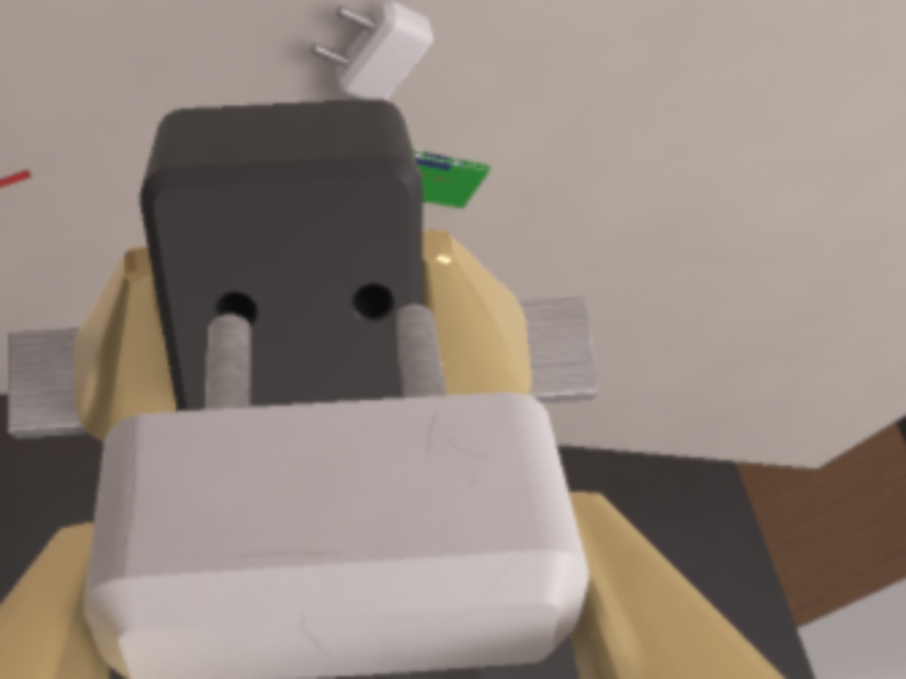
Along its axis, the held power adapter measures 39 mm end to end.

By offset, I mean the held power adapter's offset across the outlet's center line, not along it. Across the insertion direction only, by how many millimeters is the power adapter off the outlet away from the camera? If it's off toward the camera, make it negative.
-16 mm

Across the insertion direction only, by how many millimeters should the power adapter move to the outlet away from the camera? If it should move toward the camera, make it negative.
+16 mm

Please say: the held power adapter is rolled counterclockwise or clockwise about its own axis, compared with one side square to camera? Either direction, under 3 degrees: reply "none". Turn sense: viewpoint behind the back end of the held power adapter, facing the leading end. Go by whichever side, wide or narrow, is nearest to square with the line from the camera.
none

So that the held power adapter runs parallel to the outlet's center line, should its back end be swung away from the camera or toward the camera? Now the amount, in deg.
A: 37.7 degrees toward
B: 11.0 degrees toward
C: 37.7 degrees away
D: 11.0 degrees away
B

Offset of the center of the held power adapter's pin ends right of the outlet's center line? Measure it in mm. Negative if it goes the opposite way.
2

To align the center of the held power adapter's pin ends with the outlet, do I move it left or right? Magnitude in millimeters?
Left, 2 mm
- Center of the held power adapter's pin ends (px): [321, 323]
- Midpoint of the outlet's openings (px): [304, 307]
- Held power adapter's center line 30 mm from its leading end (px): [336, 552]
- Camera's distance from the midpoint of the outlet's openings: 14.6 cm
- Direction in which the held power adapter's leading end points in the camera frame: [-0.08, -0.75, 0.65]
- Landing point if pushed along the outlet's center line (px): [313, 195]
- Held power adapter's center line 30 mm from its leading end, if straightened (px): [333, 504]
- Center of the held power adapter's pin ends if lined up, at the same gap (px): [310, 449]
